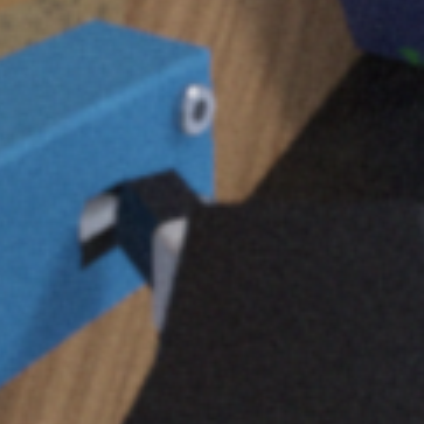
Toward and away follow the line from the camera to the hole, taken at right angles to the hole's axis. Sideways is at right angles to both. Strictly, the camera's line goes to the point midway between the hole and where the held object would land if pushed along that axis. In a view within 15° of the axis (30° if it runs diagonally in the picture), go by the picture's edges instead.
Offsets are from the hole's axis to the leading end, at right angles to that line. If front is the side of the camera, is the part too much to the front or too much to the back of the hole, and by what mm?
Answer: Too much to the front, 2.3 mm.

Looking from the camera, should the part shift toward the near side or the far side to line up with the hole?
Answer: Far side

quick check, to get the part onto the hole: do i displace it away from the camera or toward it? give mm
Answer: away from the camera, 2.3 mm

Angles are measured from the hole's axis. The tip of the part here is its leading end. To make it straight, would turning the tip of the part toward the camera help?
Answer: Yes

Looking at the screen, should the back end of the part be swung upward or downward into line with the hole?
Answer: upward

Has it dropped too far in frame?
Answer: No

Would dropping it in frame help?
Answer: Yes
